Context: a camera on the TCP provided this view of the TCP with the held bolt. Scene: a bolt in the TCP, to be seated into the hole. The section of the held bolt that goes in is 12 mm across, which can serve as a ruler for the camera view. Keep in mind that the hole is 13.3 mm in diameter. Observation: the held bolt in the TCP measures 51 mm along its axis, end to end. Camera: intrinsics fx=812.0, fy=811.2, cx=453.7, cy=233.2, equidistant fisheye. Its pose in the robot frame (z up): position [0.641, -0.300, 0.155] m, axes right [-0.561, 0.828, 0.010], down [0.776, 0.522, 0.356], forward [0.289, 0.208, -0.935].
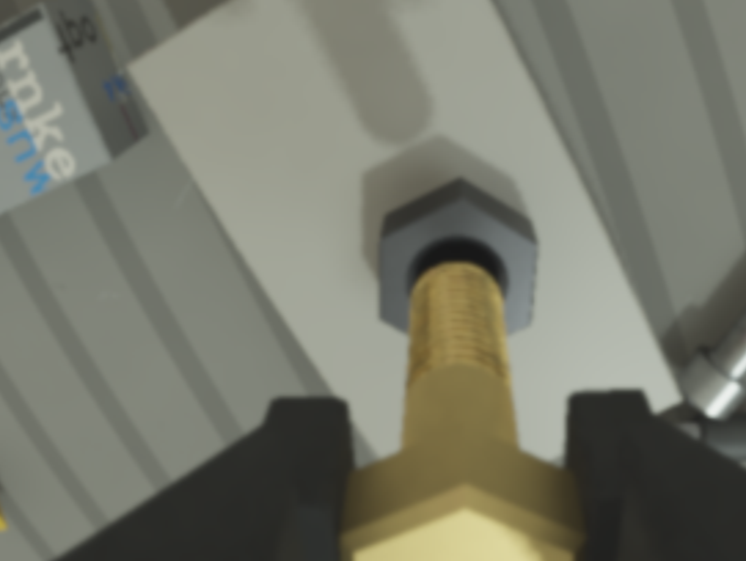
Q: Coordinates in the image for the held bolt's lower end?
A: (456, 302)

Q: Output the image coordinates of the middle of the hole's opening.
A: (457, 283)

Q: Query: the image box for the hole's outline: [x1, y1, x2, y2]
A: [414, 243, 500, 322]

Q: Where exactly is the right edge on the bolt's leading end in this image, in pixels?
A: (500, 301)

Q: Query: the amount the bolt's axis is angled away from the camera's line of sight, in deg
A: 27°

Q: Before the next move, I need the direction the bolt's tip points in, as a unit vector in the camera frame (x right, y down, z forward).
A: [-0.01, -0.38, 0.93]

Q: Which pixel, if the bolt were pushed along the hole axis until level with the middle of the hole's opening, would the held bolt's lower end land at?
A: (455, 253)

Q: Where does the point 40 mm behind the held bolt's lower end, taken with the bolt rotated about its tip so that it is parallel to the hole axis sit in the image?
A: (462, 498)

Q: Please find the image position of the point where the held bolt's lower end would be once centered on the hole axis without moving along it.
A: (459, 335)

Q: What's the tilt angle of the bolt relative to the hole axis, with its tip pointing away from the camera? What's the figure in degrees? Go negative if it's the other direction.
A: -1

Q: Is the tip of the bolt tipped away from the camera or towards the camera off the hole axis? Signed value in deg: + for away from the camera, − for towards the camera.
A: -1

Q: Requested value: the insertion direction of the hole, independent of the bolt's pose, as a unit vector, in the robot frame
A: [0.00, 0.00, -1.00]

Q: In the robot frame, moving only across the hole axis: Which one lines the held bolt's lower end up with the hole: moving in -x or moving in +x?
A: +x

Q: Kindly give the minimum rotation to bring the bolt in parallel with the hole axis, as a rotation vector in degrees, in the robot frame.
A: [1, -1, 0]

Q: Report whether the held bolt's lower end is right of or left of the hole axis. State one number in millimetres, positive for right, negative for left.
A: -0.1

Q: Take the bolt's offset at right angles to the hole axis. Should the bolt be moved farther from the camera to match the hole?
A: Yes

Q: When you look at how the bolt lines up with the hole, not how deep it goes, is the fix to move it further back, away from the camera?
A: Yes
